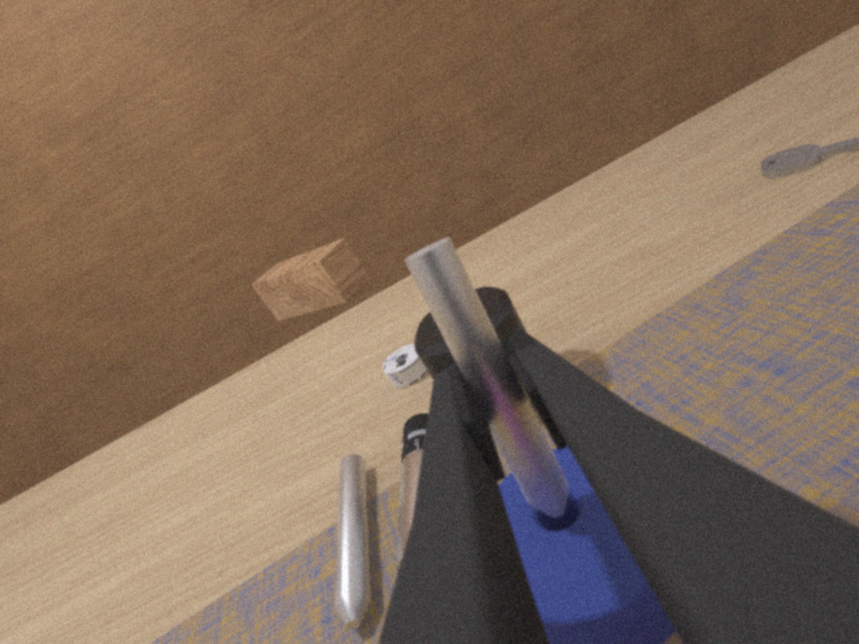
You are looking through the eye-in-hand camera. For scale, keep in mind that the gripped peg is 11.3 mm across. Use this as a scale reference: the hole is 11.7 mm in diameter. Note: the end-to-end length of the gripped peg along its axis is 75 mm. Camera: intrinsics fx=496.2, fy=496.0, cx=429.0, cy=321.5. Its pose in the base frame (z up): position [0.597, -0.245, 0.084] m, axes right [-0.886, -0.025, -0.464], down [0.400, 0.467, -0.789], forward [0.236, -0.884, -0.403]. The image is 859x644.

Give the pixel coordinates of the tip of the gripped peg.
[557, 512]
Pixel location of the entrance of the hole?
[556, 509]
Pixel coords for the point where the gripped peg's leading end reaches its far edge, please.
[555, 507]
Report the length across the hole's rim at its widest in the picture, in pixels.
44
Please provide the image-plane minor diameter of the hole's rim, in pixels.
36
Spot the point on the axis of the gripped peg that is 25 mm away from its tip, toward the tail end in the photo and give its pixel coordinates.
[518, 432]
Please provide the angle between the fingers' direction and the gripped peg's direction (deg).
93.2
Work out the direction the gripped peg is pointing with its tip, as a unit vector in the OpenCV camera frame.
[0.44, 0.87, 0.23]
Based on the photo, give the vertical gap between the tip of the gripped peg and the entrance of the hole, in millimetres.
2.7
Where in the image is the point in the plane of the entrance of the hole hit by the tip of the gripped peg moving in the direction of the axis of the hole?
[561, 518]
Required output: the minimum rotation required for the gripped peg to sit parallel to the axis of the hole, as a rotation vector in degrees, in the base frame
[-11, 0, 0]
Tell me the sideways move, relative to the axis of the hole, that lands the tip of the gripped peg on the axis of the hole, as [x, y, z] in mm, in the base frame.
[0.5, -3.4, 0.0]
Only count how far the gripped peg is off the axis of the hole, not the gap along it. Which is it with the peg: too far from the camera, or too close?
Too close to the camera, 3.4 mm.
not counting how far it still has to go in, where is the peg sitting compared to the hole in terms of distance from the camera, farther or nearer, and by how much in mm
nearer, 3.4 mm
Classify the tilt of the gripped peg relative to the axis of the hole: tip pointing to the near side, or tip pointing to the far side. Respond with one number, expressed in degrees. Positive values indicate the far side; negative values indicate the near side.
-10.7
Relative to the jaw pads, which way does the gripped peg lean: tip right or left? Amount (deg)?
2.7° left
